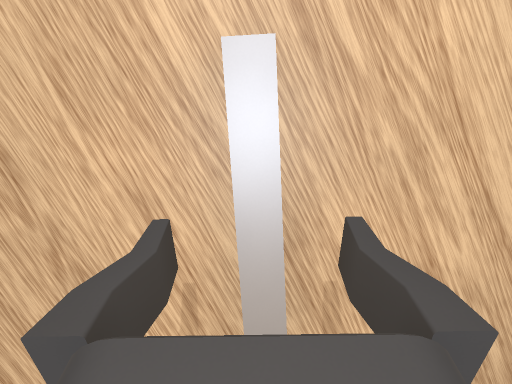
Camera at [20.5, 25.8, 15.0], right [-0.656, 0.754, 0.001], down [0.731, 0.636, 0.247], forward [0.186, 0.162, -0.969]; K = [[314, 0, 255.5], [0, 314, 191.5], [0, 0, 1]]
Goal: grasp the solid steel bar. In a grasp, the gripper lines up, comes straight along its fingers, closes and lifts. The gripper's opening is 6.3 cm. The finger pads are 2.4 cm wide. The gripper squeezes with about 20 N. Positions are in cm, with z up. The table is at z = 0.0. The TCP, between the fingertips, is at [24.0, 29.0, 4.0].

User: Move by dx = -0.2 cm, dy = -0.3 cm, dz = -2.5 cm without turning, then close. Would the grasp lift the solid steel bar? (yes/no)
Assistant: yes

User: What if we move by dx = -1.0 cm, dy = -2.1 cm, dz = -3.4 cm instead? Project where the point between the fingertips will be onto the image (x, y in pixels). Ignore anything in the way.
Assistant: [238, 171]

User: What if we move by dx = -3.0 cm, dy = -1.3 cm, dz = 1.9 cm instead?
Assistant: [293, 170]

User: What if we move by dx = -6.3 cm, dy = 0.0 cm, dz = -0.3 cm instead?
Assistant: [375, 114]

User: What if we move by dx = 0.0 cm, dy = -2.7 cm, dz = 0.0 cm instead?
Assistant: [202, 198]

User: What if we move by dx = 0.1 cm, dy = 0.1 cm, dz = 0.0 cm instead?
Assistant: [257, 248]

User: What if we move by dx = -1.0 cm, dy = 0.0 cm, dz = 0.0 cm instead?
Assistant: [276, 224]
